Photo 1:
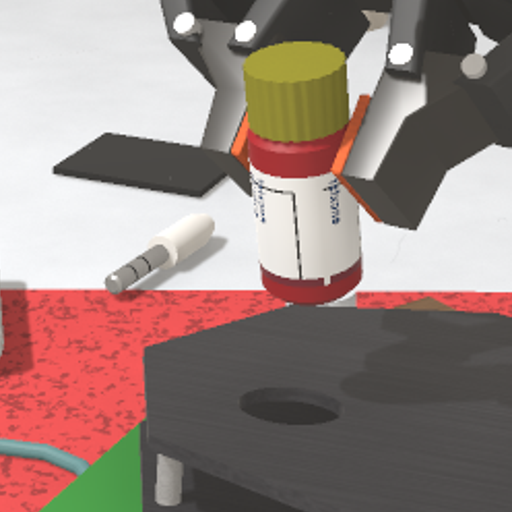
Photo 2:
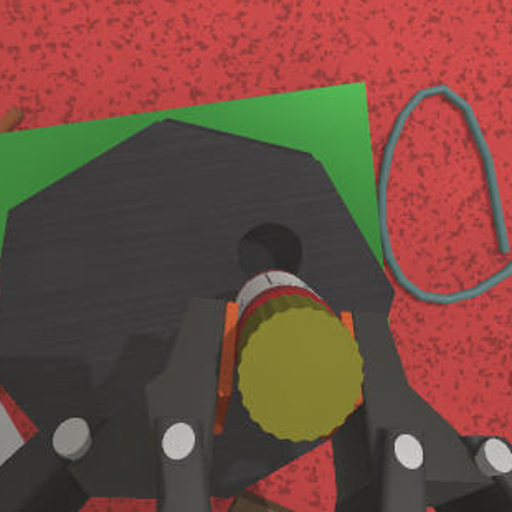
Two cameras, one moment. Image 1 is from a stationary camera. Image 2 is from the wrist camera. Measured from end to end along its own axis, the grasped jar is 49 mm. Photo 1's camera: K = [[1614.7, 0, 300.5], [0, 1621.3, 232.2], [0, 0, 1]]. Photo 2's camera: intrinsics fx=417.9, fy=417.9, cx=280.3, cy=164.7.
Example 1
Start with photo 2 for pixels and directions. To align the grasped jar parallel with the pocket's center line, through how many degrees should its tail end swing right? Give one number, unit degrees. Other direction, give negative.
-3.8
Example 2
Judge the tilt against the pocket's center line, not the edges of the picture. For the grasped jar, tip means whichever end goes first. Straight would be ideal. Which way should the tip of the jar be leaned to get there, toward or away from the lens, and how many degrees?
Toward the lens, 16.7°
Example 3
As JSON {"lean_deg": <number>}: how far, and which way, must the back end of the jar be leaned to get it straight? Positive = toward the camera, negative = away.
{"lean_deg": -16.7}
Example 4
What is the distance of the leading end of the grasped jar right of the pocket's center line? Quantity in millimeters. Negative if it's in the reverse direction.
-1.3
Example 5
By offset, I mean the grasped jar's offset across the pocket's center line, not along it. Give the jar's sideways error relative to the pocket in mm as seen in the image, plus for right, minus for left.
-1.3 mm
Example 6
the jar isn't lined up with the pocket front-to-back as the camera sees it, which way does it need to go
forward, toward the camera
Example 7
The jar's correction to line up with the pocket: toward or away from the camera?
Toward
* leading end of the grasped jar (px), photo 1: (312, 284)
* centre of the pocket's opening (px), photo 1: (291, 405)
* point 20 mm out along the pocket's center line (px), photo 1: (298, 311)
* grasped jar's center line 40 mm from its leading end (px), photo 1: (297, 103)
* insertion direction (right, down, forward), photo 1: [-0.07, 0.97, 0.24]
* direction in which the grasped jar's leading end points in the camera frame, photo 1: [0.08, 0.87, 0.48]
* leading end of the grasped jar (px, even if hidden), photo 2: (272, 307)
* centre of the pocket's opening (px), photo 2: (270, 255)
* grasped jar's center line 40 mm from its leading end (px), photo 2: (293, 355)
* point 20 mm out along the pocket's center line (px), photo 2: (274, 282)
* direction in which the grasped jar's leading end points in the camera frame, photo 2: [-0.11, 0.13, 0.99]
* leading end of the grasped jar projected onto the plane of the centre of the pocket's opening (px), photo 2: (267, 269)
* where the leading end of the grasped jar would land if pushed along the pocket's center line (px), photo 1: (303, 399)
